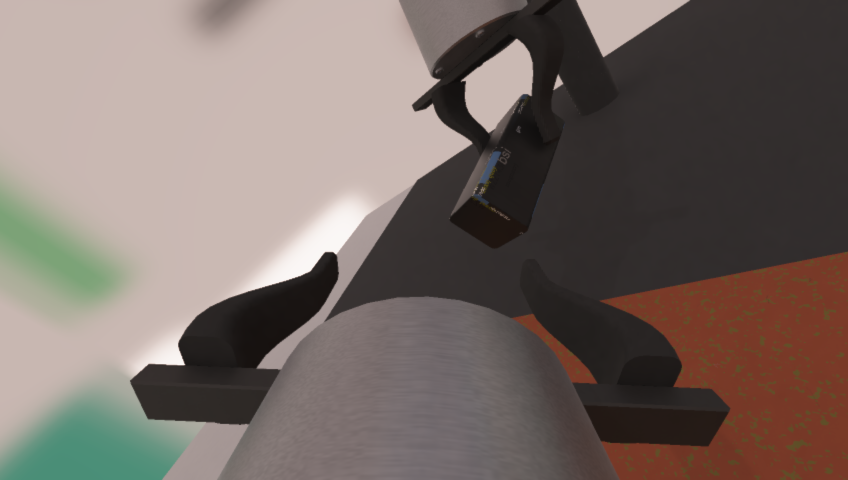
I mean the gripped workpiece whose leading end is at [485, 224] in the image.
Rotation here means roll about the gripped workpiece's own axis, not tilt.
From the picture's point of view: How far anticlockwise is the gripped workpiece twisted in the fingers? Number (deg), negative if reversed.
19
